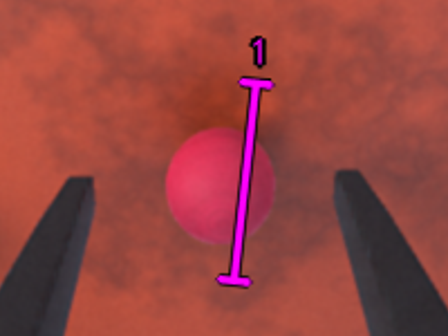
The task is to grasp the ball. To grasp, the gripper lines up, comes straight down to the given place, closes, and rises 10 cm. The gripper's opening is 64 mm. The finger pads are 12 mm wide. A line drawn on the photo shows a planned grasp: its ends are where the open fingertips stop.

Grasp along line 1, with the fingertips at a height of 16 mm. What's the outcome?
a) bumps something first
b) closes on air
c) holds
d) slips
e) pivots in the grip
c
